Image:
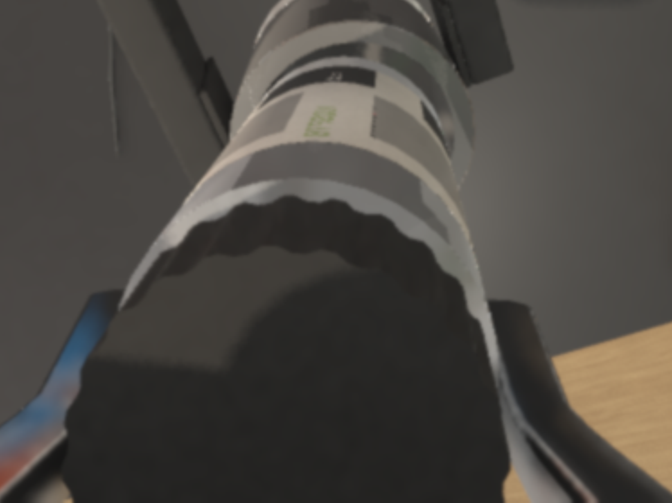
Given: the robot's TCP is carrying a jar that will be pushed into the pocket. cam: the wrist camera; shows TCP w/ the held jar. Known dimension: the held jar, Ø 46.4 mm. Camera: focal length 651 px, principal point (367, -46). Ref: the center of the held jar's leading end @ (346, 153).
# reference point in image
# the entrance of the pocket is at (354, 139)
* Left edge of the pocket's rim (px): (252, 148)
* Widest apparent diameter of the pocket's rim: 203 px
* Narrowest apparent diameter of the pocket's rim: 187 px
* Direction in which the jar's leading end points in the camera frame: [0.04, -0.04, 1.00]
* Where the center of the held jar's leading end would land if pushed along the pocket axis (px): (345, 140)

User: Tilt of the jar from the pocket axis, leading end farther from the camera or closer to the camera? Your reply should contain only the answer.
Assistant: Farther
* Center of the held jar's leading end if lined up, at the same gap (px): (355, 152)

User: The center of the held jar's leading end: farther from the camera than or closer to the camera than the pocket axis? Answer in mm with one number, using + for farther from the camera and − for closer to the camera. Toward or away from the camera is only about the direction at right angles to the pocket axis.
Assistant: 0.1

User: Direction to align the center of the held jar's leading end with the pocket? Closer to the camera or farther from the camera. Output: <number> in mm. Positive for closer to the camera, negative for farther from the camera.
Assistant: 0.1

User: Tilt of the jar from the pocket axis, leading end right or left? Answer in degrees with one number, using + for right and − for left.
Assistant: 5

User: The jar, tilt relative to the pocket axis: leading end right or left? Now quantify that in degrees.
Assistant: 5 degrees right
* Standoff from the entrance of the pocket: 6.7 mm
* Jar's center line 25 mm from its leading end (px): (337, 197)
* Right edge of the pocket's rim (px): (454, 130)
